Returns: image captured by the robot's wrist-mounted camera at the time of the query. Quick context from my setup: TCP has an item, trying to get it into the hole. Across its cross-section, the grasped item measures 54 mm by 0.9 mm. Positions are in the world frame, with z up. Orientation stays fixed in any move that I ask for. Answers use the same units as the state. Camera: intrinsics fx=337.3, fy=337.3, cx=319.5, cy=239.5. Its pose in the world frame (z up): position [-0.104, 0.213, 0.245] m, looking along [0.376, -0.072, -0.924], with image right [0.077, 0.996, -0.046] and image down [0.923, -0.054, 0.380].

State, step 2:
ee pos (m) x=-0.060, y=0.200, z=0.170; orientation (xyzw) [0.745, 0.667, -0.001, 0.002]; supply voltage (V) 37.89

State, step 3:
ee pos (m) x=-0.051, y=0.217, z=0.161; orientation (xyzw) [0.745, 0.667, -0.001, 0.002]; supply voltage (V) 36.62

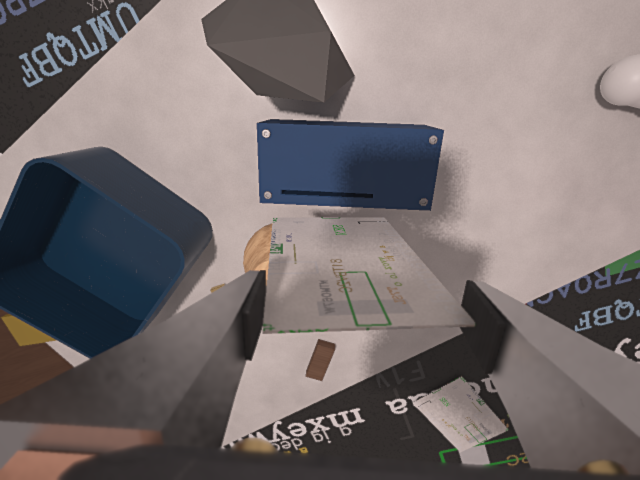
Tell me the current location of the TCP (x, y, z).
x=-0.051, y=0.217, z=0.161

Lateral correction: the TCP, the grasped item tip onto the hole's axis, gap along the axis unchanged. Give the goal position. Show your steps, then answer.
Now at x=-0.051, y=0.217, z=0.161
Move by x=0.000, y=-0.002, z=0.000
x: -0.051 + 0.000 = -0.051
y: 0.217 - 0.002 = 0.215
z: 0.161 + 0.000 = 0.161
Answer: x=-0.051, y=0.215, z=0.161

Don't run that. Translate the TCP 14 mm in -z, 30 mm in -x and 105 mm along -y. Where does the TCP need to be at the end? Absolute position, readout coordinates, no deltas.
x=-0.081, y=0.112, z=0.147

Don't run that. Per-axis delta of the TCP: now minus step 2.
x=0.009, y=0.017, z=-0.009

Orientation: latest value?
[0.745, 0.667, -0.001, 0.002]
